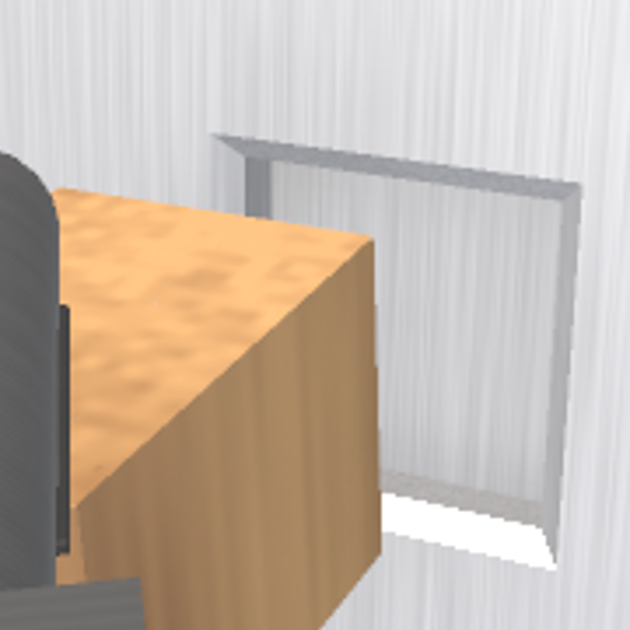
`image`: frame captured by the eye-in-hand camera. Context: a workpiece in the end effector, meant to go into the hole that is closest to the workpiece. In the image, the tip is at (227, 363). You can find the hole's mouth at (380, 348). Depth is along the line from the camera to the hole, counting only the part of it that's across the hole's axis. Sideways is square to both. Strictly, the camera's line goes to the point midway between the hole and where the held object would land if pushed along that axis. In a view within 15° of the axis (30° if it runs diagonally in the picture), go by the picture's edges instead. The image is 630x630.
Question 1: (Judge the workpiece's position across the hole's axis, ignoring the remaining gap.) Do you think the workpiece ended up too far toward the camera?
No
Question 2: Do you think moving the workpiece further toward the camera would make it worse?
No
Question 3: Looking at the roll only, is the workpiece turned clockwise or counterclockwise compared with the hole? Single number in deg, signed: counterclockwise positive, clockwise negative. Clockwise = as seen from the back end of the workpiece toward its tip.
0
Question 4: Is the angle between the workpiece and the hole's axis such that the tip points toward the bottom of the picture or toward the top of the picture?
up
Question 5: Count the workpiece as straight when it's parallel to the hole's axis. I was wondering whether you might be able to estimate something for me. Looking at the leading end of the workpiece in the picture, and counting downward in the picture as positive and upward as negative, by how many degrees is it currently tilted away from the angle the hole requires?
-6°
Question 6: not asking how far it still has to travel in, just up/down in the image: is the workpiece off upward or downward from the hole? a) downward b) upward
b
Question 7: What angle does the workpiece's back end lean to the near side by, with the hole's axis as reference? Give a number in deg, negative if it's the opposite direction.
-5
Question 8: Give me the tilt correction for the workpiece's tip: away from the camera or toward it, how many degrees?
Away from the camera, 5°
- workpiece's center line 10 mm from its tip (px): (154, 429)
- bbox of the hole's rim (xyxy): [230, 162, 552, 539]
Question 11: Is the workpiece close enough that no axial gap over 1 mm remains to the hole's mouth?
no
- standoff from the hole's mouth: 10 mm
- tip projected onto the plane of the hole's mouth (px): (295, 320)
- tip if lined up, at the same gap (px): (317, 394)
